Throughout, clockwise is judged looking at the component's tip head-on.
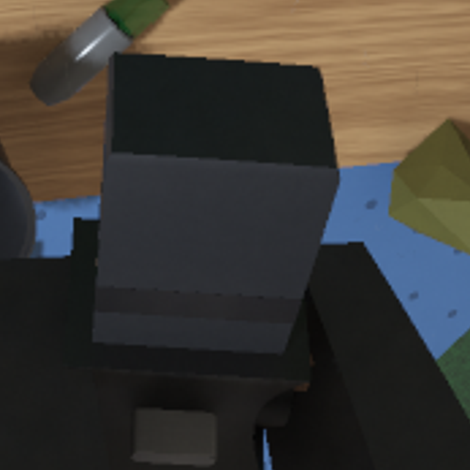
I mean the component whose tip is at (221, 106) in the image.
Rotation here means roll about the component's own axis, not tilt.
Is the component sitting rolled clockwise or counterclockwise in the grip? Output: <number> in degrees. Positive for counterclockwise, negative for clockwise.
-11
